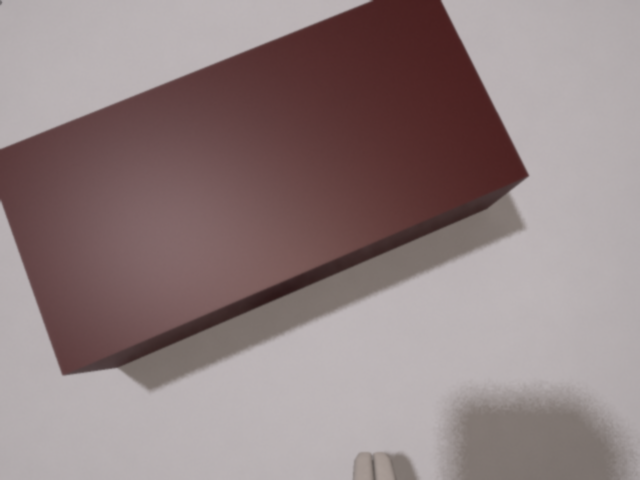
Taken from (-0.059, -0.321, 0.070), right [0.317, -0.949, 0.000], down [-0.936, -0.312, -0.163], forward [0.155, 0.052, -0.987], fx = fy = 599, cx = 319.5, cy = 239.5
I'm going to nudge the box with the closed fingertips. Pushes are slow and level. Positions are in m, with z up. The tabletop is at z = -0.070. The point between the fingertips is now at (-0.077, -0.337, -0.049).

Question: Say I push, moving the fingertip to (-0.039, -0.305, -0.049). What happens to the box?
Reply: It slides along with almost no turn.

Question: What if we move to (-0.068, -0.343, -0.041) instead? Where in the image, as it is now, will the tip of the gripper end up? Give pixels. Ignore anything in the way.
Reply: (421, 427)

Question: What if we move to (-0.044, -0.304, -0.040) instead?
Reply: (260, 233)
